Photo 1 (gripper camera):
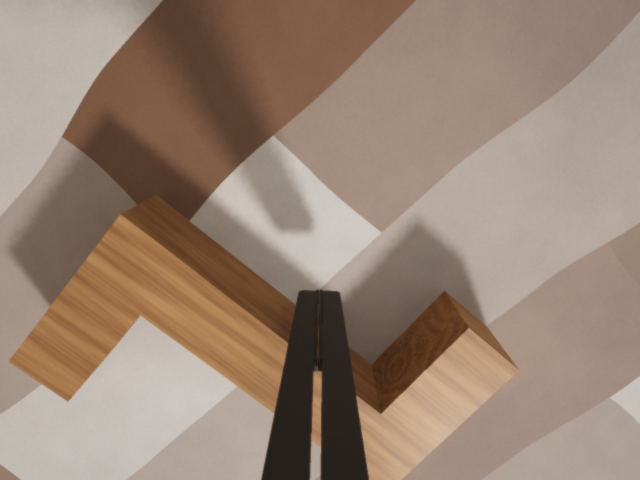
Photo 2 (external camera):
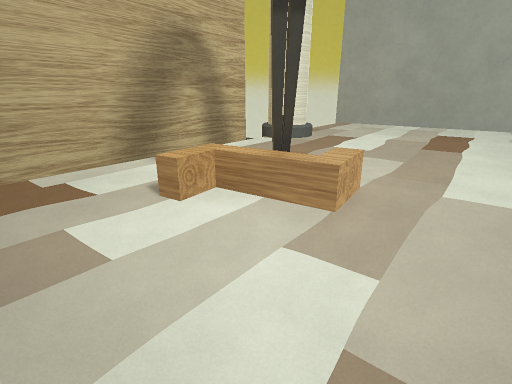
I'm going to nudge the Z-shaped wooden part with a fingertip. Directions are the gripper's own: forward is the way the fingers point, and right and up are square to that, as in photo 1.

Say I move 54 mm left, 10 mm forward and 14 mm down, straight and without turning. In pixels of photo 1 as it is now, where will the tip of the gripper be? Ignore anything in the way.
(159, 315)

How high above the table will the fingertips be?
8 mm

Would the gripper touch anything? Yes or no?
Yes
